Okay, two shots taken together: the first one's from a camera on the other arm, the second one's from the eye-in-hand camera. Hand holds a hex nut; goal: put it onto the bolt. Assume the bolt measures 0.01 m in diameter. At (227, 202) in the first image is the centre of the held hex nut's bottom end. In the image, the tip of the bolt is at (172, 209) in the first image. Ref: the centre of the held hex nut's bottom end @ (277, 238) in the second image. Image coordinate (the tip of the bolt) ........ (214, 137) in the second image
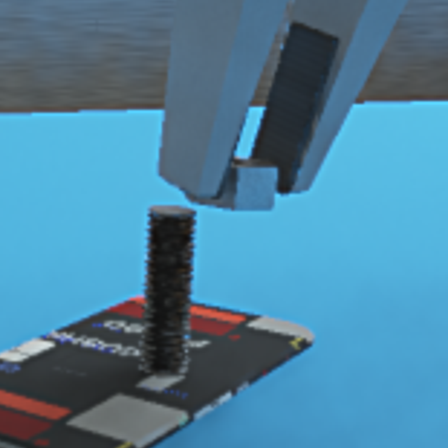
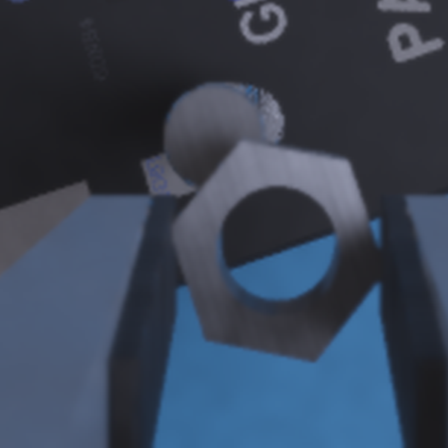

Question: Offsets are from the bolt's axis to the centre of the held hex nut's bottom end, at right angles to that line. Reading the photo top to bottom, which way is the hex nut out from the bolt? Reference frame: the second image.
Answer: Toward the bottom
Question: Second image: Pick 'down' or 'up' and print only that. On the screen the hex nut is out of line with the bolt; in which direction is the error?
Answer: down
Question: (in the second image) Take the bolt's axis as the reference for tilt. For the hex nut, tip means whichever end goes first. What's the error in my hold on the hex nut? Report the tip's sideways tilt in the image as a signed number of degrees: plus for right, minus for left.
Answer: -3°
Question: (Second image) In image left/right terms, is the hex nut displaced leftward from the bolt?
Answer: No
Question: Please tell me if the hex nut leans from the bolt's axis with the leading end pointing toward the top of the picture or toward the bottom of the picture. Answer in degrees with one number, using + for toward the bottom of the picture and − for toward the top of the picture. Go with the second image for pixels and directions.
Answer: 0
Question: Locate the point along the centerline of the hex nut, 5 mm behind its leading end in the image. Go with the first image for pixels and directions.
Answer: (229, 178)
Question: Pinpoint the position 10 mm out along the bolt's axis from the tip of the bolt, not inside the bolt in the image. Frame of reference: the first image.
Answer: (175, 160)
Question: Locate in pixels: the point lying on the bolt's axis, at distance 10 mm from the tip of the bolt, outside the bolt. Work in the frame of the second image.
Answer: (203, 141)
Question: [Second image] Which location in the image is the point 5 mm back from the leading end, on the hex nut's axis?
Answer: (277, 245)
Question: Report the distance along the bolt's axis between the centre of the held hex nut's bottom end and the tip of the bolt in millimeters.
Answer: 2 mm
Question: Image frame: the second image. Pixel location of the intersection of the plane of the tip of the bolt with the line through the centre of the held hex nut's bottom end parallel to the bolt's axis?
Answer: (279, 235)
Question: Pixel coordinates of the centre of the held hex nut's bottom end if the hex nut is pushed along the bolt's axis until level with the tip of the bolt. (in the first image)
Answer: (226, 214)
